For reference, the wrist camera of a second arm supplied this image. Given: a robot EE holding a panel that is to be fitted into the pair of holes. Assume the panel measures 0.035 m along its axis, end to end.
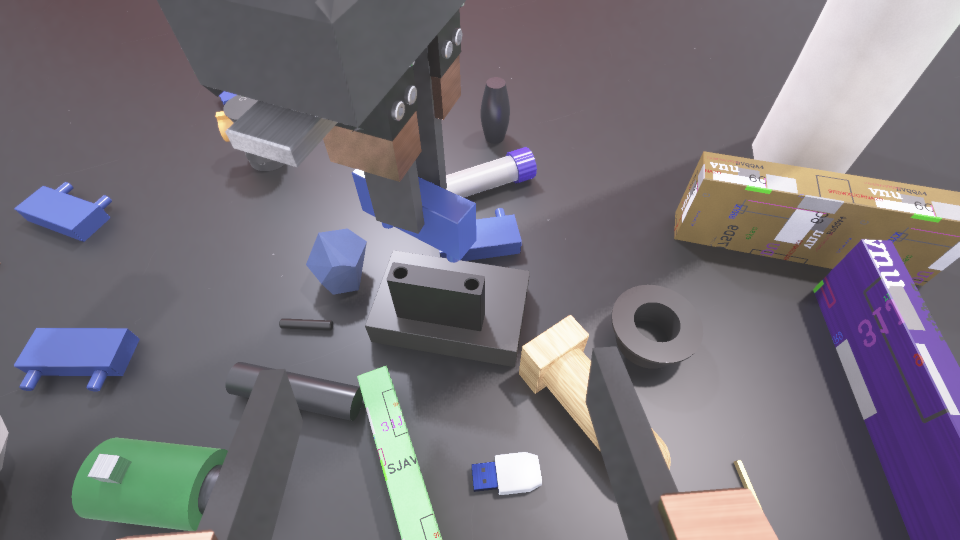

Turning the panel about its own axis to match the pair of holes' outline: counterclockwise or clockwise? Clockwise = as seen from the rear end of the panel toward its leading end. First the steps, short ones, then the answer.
Across its leading end, its midline runs from (383, 221) to (459, 260)
Matched to the pair of holes, that would run from (375, 234) to (466, 247)
So it's rolled about 22° clockwise
So: counterclockwise
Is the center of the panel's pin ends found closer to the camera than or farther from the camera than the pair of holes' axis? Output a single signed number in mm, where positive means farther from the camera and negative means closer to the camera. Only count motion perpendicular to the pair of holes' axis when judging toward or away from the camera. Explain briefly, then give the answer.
Leading end at (420, 240), pair of holes at (435, 278)
Gap along the axis ≈ 28.8 mm
Pushed straight in, it lands at (426, 276)
Its miss has a component of 3.3 px farther from the camera
Scale that way ≈ 1.61 px/mm
Offset = 3.3 / 1.61 = 2.0 mm
So: +2.0
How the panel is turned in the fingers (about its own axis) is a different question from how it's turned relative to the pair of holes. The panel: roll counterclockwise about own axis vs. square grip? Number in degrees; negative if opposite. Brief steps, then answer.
Across its leading end, its midline runs from (383, 221) to (459, 260)
Square in the fingers, that would run from (379, 227) to (463, 254)
So it's rolled about 10° clockwise
So: -10
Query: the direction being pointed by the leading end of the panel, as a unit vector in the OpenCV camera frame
[0.01, 0.59, 0.81]
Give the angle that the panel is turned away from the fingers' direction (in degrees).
0°
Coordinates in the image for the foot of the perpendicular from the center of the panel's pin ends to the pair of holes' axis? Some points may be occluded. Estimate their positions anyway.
(430, 242)
